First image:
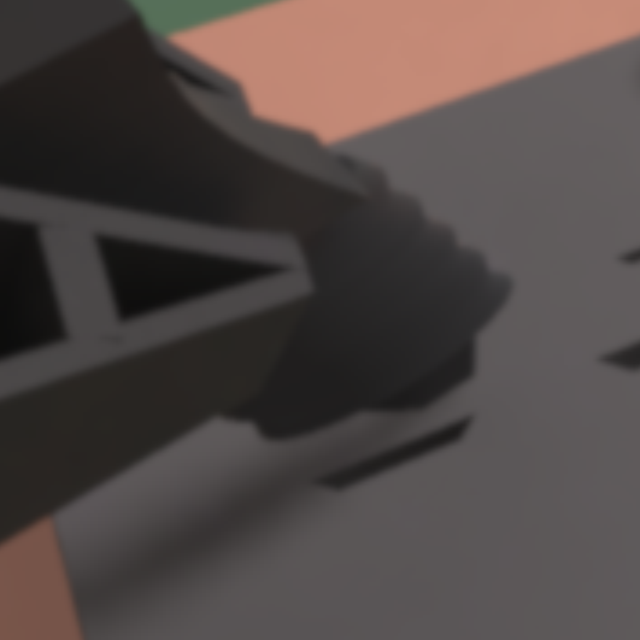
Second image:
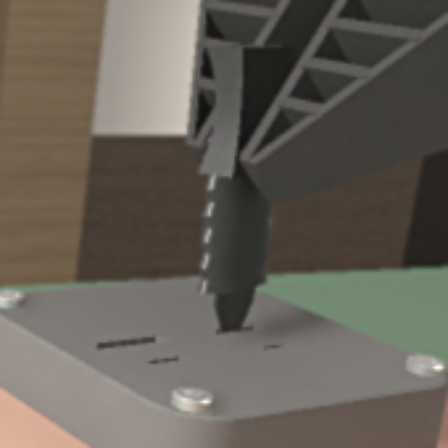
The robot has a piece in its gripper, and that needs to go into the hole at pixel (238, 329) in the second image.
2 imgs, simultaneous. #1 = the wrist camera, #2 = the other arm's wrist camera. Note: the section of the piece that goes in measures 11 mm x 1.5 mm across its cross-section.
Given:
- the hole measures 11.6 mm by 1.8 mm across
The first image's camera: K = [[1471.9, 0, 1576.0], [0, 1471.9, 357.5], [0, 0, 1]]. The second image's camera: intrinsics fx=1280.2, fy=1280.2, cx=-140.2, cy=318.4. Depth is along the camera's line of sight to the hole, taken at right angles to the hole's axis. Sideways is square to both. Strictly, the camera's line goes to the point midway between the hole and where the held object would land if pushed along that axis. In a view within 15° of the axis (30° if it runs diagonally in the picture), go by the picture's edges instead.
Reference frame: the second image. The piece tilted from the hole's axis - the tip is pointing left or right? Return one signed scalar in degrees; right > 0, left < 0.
+4

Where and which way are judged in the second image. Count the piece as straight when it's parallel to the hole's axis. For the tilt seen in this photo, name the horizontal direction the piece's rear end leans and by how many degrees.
Left, 4°

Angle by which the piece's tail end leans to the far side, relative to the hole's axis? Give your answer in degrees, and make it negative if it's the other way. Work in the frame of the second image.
+3

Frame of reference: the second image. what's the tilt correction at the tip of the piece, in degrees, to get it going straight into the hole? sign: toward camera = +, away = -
-3°

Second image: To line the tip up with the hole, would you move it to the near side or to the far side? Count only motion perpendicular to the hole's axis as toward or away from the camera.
far side

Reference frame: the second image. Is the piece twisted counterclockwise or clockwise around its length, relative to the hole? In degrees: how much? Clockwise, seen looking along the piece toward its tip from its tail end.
14 deg counterclockwise

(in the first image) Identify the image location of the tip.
[445, 390]

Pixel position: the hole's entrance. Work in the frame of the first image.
[397, 456]

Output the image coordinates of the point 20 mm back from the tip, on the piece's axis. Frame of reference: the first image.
[281, 283]

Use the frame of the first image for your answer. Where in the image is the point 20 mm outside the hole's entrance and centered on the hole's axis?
[210, 339]

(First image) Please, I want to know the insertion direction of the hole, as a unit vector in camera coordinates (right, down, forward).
[-0.12, 0.43, 0.89]

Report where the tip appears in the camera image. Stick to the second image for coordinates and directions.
[229, 330]

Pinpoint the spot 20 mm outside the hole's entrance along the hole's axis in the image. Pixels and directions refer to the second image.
[256, 215]

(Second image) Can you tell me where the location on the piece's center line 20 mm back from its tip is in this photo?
[239, 211]

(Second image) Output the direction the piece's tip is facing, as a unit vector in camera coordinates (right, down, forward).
[-0.01, 0.97, 0.24]

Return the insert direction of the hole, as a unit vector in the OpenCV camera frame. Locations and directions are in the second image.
[-0.06, 0.95, 0.31]

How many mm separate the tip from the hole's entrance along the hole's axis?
1.3 mm

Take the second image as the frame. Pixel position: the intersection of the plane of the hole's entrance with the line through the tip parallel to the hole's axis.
[228, 337]

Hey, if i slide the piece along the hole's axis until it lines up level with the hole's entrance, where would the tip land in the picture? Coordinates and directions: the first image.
[454, 396]
